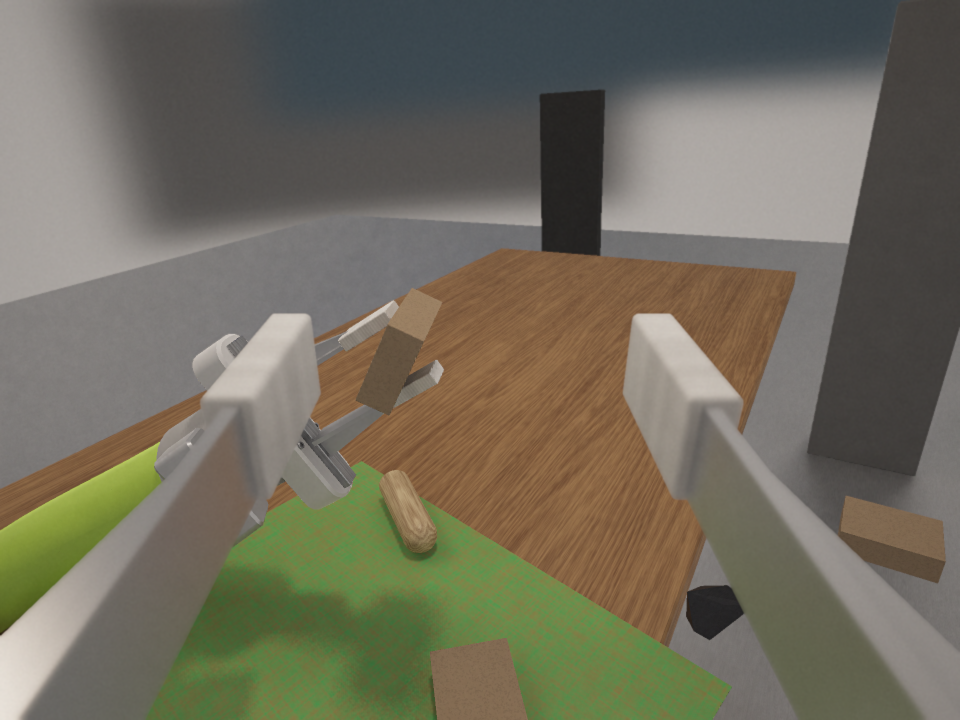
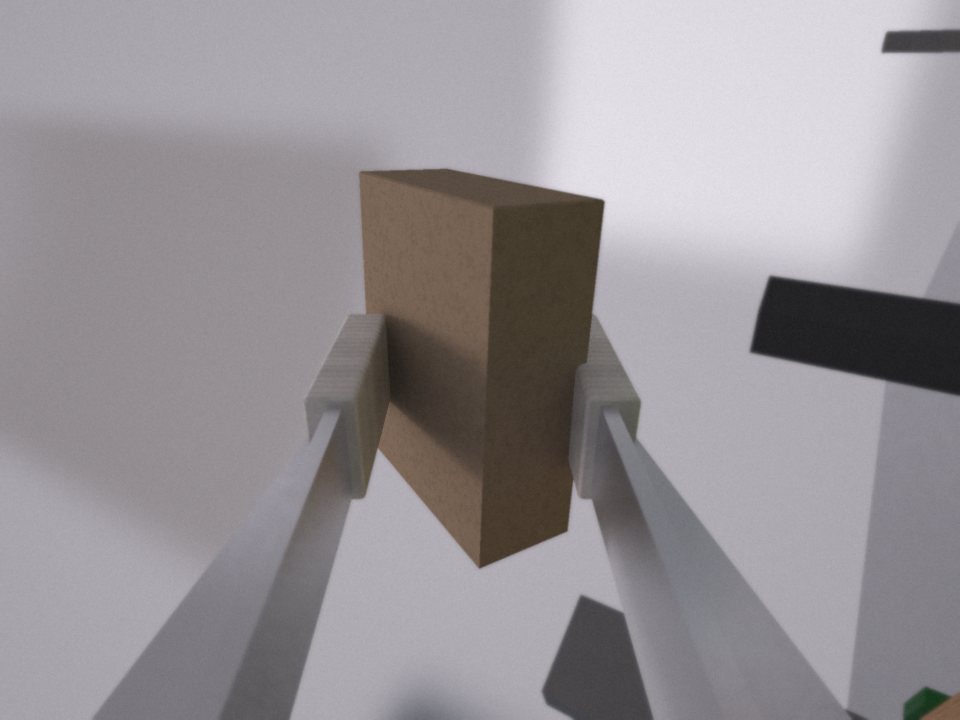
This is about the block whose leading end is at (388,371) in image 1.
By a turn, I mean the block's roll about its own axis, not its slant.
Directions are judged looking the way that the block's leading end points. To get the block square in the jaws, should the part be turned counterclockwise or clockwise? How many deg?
Counterclockwise, 31.2°

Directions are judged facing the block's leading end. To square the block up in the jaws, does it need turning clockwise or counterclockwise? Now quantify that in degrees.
Clockwise, 31.2°
